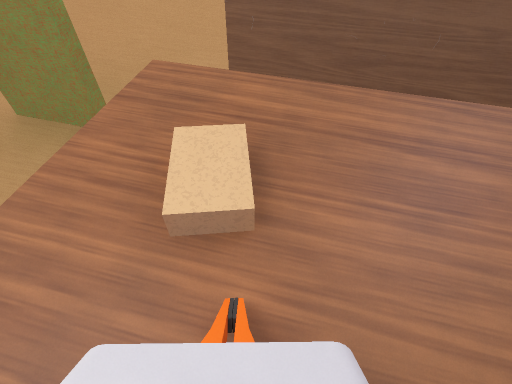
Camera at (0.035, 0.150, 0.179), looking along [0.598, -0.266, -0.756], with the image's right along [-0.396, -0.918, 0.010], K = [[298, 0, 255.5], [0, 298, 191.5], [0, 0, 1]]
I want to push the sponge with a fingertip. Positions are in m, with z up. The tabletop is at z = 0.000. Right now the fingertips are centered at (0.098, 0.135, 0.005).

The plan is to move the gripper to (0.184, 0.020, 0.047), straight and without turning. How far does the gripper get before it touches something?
All the way

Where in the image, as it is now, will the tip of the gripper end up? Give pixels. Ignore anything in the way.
(335, 117)

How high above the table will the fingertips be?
0.047 m

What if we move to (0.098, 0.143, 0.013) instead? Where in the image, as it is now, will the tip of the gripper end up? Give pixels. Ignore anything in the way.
(220, 305)

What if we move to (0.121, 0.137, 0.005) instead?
(218, 272)
